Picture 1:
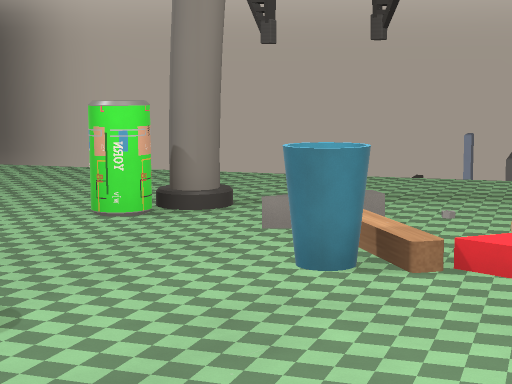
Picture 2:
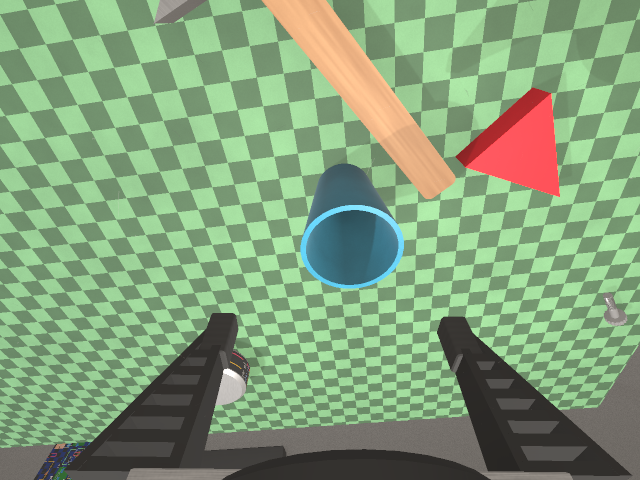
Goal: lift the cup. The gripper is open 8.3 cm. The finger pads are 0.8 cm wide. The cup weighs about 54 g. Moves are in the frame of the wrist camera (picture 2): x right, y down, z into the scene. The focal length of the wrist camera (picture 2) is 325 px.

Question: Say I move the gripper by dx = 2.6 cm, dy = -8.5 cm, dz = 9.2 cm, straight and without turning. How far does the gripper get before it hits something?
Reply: All the way

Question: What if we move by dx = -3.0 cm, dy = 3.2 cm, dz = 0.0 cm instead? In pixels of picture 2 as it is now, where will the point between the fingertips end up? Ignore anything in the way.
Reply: (265, 401)

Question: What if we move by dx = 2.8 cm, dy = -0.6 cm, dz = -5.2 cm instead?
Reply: (463, 351)

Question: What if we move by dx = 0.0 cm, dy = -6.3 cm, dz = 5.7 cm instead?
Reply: (333, 191)
